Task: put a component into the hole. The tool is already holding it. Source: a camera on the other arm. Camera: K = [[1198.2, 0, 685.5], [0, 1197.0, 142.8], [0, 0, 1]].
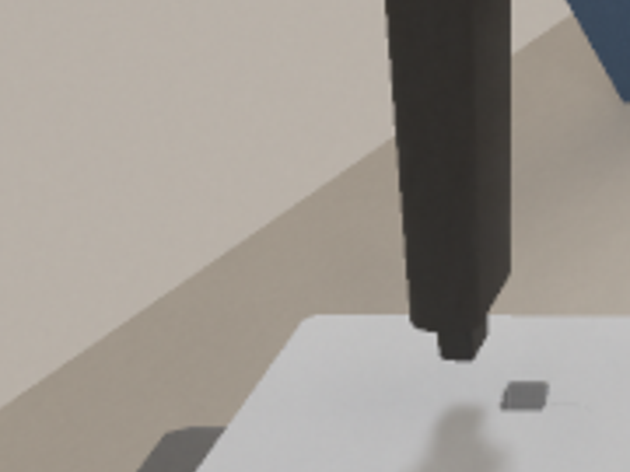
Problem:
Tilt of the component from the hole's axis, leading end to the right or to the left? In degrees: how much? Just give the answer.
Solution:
0.1° left
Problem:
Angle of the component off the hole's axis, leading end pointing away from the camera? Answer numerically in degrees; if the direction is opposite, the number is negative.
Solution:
8.6
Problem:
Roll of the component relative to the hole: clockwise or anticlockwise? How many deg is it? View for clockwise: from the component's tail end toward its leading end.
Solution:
Can't tell exactly from this view: somewhere between 25.0° clockwise and 5.0° anticlockwise. I'd look again from closer, or from another side.
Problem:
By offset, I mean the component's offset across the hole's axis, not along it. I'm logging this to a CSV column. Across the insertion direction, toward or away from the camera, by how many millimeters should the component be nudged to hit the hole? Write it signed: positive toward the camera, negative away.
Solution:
2.7
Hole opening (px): (524, 395)
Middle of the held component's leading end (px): (463, 346)
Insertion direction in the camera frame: [-0.02, 0.96, 0.26]
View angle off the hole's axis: 62.9°
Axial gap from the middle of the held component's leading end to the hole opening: 3.2 mm
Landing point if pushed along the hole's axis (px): (465, 383)
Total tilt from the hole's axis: 8.6°
